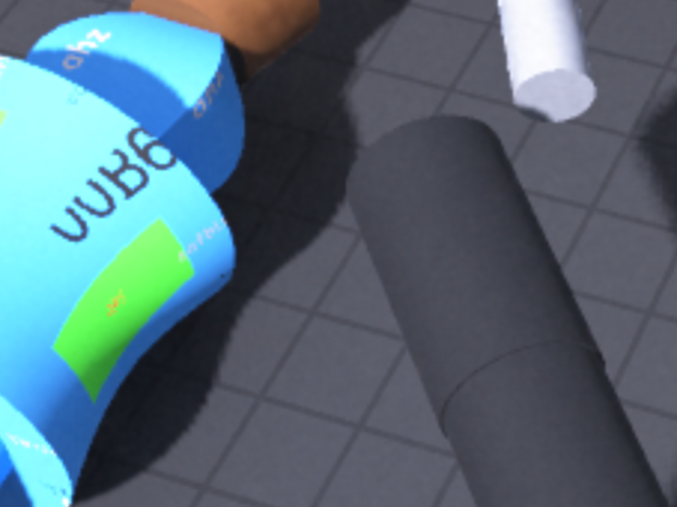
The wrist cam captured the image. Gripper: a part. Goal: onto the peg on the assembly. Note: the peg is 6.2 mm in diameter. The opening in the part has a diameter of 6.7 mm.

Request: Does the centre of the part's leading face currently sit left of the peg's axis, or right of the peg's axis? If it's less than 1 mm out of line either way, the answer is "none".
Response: left
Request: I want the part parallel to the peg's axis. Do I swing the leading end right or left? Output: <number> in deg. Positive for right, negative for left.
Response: +13
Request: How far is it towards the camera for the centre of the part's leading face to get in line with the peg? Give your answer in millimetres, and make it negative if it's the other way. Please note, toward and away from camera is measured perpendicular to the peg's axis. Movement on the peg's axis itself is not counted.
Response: -3.5
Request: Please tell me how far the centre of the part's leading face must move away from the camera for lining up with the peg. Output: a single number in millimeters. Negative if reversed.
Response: +3.5
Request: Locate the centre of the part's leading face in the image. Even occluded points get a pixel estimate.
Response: [423, 169]
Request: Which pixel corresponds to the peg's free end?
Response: [554, 96]
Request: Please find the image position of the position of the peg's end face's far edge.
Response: [557, 121]
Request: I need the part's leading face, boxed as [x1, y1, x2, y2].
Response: [344, 112, 500, 222]
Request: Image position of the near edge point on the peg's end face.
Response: [552, 69]
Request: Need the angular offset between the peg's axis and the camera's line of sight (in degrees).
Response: 50°
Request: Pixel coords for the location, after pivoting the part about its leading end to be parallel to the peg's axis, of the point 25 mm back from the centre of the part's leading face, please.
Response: [461, 470]
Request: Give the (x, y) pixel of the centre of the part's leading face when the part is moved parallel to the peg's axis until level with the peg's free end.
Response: [413, 85]
